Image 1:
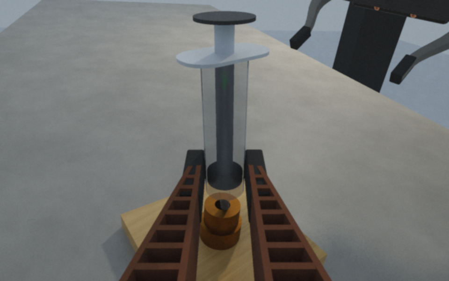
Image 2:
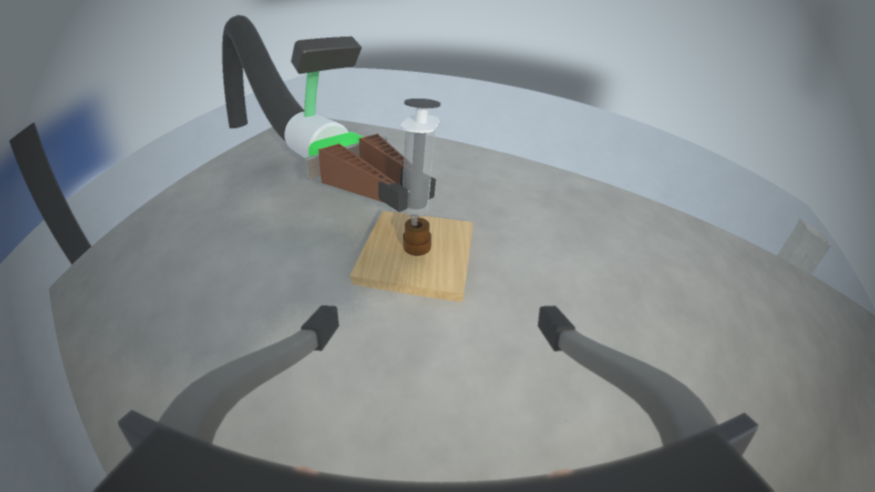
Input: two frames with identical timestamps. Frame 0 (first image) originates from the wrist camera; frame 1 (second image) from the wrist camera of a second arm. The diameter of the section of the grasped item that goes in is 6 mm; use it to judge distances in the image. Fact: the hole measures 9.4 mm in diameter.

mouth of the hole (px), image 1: [222, 204]
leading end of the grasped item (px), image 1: [224, 207]
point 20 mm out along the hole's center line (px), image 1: [225, 178]
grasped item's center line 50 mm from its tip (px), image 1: [224, 133]
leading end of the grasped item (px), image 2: [414, 224]
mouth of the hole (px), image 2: [417, 224]
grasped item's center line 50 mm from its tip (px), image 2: [417, 171]
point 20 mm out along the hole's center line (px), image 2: [417, 205]
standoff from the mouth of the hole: 0.3 mm
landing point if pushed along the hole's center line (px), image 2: [414, 224]
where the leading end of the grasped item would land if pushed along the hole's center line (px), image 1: [224, 207]
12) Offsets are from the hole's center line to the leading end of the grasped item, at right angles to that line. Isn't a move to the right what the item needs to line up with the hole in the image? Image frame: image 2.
Yes
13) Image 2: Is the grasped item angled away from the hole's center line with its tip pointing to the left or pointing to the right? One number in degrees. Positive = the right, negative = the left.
-3
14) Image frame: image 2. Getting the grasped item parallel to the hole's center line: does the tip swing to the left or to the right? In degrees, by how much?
right, 3°
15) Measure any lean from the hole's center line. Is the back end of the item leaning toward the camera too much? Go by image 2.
No
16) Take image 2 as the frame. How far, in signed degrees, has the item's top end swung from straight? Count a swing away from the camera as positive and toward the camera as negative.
+3°
